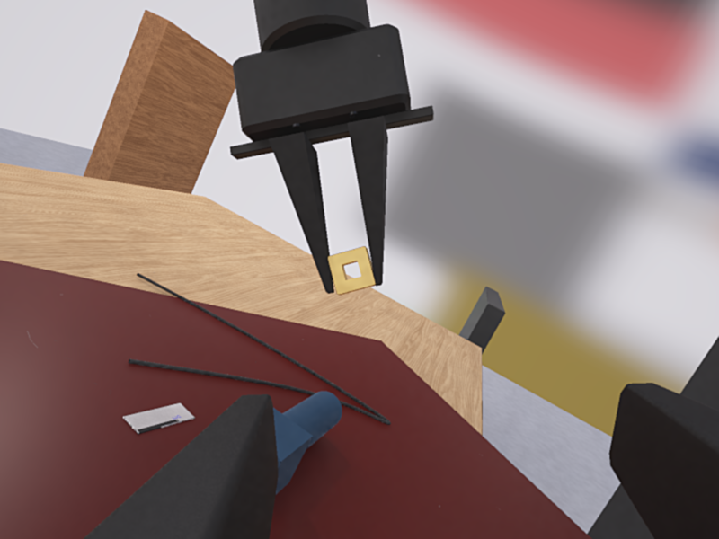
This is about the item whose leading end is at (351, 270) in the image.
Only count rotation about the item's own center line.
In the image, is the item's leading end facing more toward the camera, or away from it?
toward

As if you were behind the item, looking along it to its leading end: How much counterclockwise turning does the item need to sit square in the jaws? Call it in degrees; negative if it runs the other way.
6
